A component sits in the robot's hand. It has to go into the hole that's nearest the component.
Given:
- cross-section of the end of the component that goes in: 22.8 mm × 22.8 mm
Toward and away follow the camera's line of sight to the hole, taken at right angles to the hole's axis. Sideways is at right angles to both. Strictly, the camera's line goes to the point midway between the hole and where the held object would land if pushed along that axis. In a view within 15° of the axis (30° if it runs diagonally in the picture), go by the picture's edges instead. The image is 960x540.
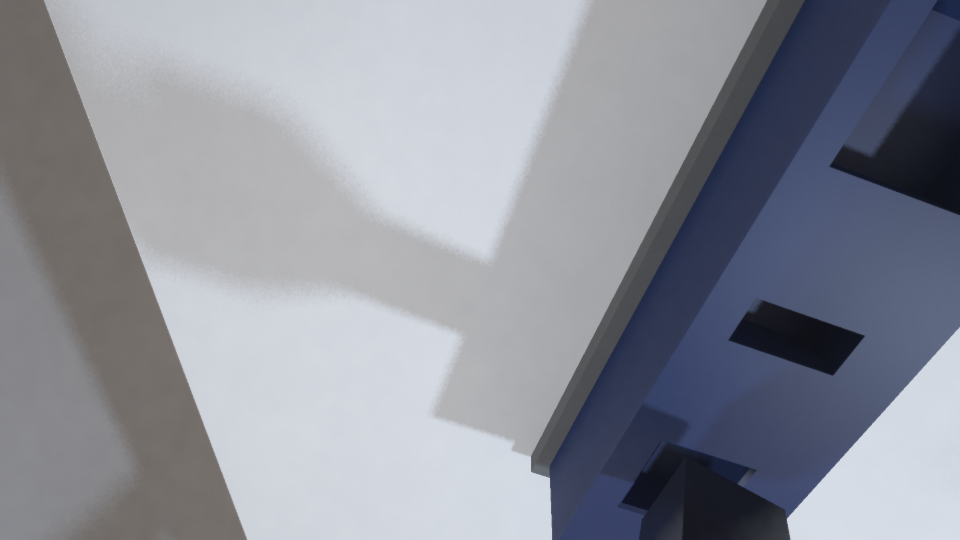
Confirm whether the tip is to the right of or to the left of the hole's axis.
right
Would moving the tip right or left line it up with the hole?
left
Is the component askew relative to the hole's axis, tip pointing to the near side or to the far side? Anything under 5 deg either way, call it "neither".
far side
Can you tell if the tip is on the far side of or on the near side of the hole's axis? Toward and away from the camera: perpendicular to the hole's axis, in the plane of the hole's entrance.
near side
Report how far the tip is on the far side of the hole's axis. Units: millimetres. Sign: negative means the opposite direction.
-6.2
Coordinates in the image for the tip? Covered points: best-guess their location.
(709, 511)
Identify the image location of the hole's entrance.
(684, 489)
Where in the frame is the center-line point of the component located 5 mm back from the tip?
(709, 527)
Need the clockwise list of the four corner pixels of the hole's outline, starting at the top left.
(663, 443), (751, 471), (703, 530), (621, 505)
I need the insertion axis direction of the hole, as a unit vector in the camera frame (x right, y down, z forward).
[0.08, -0.44, 0.90]
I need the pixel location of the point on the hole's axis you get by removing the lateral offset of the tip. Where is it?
(698, 531)
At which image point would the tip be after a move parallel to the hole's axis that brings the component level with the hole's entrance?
(694, 469)
